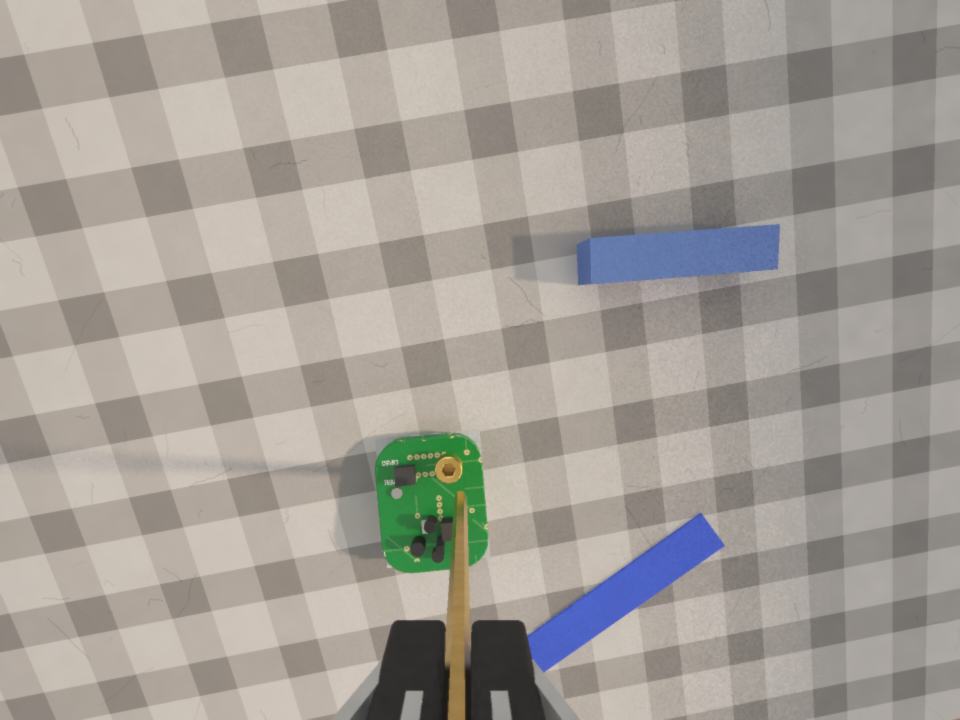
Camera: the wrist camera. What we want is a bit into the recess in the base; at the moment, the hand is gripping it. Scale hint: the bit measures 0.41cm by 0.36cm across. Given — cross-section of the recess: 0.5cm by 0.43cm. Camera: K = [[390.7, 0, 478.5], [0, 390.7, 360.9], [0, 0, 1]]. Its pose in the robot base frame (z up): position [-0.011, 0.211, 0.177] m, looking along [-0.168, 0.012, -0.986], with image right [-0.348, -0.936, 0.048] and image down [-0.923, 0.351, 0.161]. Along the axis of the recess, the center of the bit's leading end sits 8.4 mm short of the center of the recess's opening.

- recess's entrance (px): (448, 470)
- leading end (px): (460, 496)
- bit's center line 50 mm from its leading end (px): (458, 586)
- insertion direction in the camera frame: [-0.04, -0.02, 1.00]
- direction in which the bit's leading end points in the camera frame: [-0.04, -0.01, 1.00]
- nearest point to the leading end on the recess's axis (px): (447, 478)
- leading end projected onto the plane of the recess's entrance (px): (460, 488)
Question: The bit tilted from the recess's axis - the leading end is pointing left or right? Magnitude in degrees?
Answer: 0 degrees
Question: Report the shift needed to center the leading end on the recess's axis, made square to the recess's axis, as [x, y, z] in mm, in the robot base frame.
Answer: [7.3, 1.9, -0.9]
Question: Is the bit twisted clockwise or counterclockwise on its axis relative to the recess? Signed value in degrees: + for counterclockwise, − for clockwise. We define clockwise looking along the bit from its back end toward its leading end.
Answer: -6
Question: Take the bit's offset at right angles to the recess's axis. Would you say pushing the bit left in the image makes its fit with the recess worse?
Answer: No
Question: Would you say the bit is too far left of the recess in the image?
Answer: No
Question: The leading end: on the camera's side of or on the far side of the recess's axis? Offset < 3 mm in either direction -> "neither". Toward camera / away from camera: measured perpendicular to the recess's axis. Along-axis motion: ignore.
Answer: far side
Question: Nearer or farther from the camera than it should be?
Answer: farther
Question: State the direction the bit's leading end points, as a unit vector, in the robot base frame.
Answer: [-0.14, 0.04, -0.99]
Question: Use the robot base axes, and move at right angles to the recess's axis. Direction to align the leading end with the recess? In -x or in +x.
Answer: +x
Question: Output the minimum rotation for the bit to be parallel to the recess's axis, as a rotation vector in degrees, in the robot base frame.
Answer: [0, 0, 0]
